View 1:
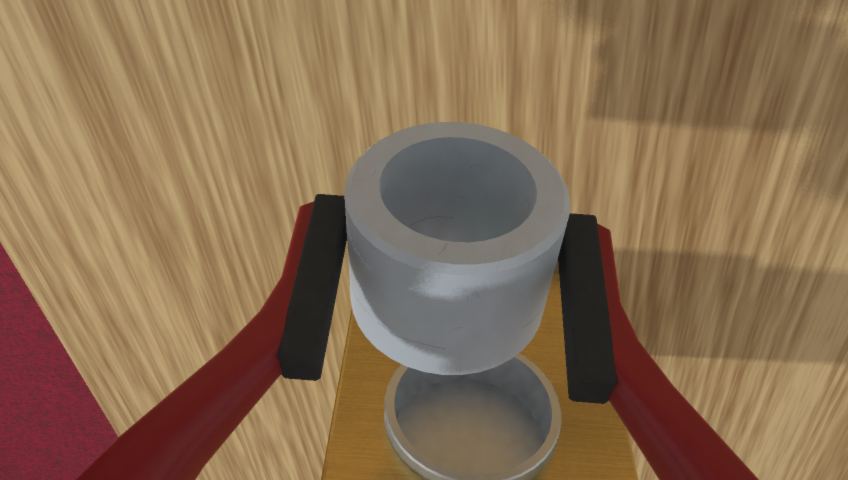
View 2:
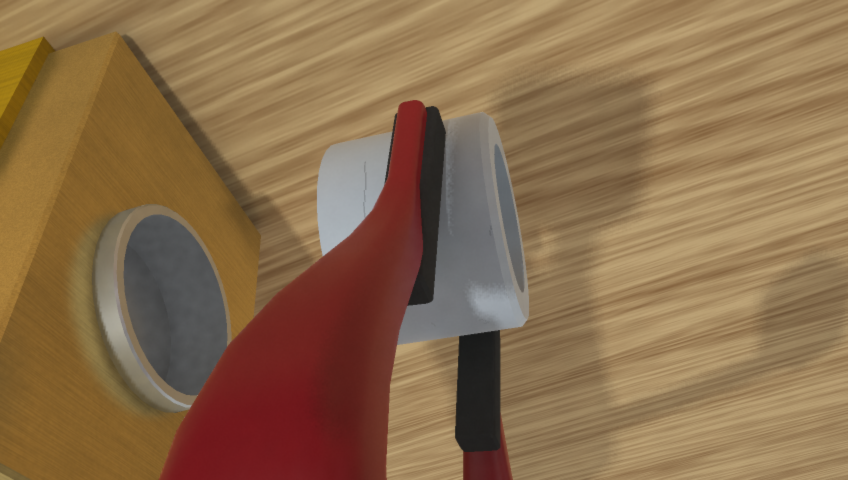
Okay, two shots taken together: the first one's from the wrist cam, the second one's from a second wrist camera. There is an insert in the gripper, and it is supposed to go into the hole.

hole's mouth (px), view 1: [473, 403]
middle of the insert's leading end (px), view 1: [447, 293]
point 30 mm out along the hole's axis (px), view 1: [485, 318]
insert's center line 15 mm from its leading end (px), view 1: [452, 241]
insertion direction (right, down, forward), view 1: [-0.05, 0.77, 0.64]
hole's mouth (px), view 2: [181, 303]
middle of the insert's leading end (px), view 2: [358, 245]
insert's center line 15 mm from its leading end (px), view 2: [436, 231]
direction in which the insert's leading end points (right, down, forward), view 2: [-0.96, 0.17, 0.21]
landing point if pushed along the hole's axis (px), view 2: [152, 301]
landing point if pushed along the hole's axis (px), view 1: [435, 421]
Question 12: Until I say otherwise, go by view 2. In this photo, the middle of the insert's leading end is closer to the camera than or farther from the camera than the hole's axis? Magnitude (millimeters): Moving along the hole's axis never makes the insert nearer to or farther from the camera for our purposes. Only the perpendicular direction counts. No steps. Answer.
10.9 mm closer
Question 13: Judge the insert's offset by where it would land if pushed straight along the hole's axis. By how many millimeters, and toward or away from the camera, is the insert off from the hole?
10.9 mm toward the camera.
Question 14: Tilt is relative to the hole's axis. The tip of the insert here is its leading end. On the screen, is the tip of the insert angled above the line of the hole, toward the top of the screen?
Yes
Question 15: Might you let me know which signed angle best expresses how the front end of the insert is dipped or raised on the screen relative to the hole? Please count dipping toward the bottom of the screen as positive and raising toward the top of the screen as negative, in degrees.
-4.5°
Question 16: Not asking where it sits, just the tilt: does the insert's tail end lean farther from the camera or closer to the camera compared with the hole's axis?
closer
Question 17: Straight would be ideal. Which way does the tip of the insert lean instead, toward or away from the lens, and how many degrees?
Away from the lens, 4.5°
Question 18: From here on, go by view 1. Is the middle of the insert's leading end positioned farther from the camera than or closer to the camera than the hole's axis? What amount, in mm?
6.9 mm closer
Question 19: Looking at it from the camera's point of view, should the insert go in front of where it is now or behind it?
behind
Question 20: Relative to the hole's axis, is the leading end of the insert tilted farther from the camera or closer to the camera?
farther
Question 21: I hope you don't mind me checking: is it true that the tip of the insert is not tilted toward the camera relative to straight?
Yes
